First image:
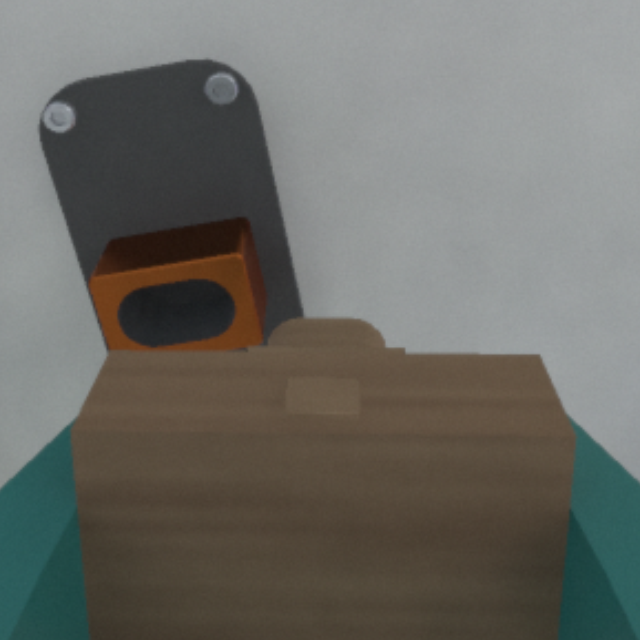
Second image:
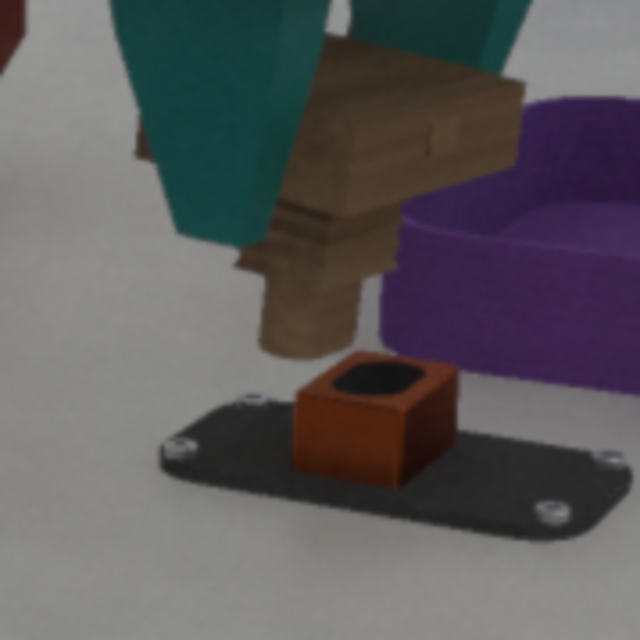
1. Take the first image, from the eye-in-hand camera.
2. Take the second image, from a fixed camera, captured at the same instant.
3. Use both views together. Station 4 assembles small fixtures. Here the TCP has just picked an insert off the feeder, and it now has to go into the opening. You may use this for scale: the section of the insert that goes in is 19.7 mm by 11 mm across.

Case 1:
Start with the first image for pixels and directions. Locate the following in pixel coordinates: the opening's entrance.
(176, 313)
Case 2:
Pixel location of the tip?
(326, 346)
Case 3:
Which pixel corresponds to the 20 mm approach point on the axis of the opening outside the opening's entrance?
(154, 391)
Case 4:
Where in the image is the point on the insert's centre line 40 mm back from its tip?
(322, 554)
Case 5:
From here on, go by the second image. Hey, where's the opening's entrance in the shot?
(378, 378)
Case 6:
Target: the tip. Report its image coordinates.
(306, 345)
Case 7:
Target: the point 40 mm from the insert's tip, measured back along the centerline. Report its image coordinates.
(336, 100)
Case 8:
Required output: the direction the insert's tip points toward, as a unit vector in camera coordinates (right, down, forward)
[-0.12, 0.91, 0.40]
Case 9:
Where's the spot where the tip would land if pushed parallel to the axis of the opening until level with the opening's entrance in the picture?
(303, 419)
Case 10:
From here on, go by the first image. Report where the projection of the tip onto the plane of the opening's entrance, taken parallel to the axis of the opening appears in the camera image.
(325, 301)
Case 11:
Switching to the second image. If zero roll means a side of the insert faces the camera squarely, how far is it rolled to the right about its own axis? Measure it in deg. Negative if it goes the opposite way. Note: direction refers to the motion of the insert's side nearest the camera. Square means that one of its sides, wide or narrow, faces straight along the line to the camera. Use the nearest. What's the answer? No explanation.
-31
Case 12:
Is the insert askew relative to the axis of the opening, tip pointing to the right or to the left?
left
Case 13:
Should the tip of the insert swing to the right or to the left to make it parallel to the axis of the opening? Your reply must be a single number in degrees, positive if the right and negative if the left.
5
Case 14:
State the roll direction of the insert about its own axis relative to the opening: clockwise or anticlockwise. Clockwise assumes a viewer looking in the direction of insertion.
clockwise
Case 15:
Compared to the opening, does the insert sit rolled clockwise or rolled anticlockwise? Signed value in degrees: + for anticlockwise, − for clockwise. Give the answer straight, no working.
-10
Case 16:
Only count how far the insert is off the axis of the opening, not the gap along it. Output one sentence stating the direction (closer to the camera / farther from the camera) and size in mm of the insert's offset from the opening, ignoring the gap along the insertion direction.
The insert is 24 mm closer to the camera.
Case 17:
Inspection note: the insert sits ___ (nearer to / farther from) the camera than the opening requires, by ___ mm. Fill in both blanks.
Nearer to, 24 mm
